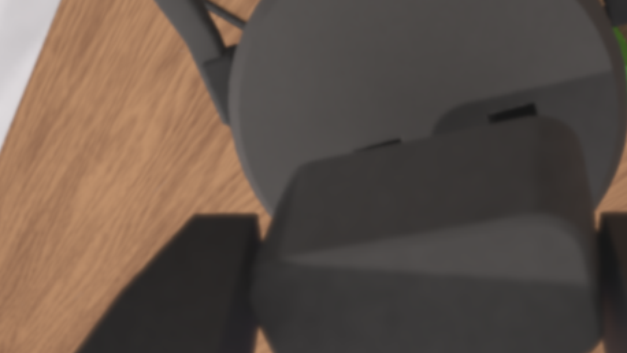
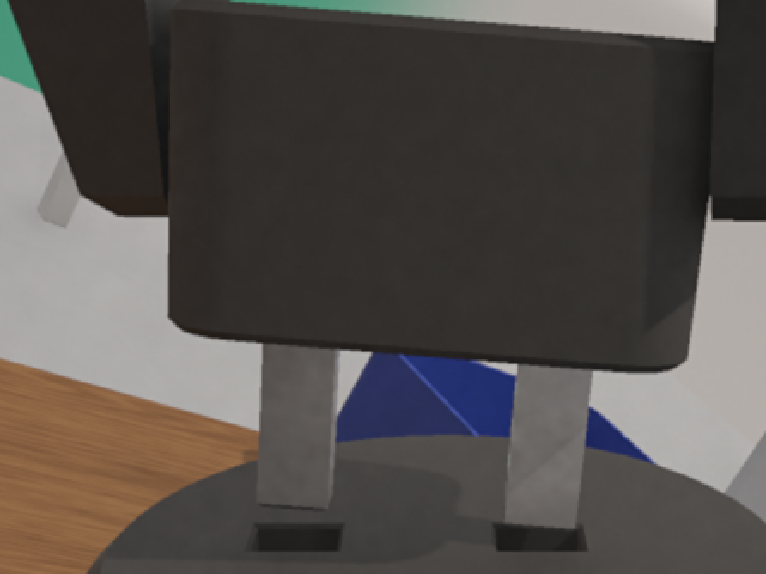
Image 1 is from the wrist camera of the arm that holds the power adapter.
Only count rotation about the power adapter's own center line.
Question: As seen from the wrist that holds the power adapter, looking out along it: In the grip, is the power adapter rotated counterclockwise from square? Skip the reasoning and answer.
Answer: yes
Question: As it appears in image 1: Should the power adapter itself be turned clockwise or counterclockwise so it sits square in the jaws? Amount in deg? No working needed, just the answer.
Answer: 16° clockwise
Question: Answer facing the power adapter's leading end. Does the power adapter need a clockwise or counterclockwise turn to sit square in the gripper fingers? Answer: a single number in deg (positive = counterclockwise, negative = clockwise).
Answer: +16
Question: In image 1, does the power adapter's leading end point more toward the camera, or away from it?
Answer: away
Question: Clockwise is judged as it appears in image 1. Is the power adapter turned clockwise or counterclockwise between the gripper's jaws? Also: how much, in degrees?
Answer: 16° counterclockwise
